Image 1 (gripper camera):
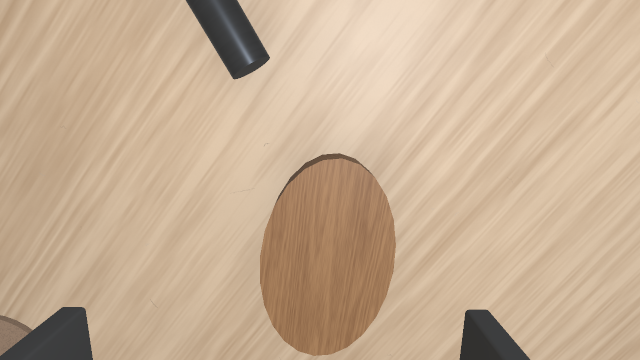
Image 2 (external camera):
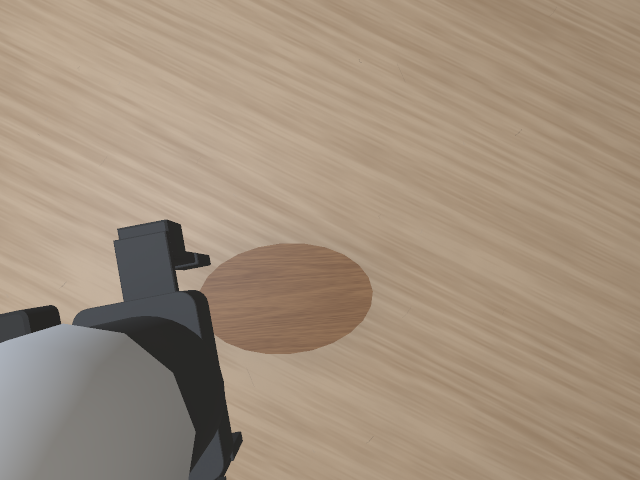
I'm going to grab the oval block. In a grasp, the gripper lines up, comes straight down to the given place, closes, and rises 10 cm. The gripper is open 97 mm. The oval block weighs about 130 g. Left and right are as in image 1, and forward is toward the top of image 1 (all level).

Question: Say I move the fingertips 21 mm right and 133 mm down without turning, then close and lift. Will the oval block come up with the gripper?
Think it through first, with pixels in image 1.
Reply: Open fingertips: [258, 197] and [406, 199]
Their height above the table: 12 mm
Way in: clear.
The fingers overlap it by 12 mm from their tips.
Width at the pads: 75 mm
Once gripped, the pads press on it about 20° from head-on.
Weight: about 130 g
Center of mass: [326, 255], 40 mm horizontally from the middle of where it's gripped
The pads can hold that.
Answer: Yes
